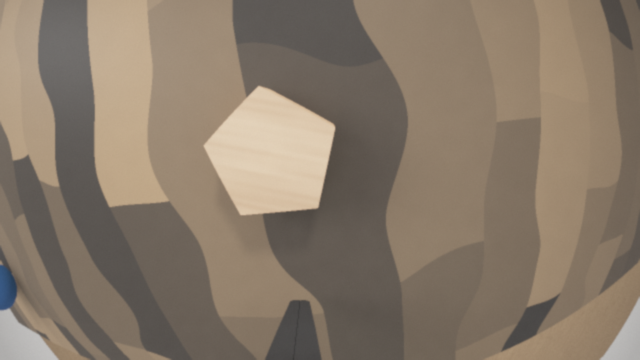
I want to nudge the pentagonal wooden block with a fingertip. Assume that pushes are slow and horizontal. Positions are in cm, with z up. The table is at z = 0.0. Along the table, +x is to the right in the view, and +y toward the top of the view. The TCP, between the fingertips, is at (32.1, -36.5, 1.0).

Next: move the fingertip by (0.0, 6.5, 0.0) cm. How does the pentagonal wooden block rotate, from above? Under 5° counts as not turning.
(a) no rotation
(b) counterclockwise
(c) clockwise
b
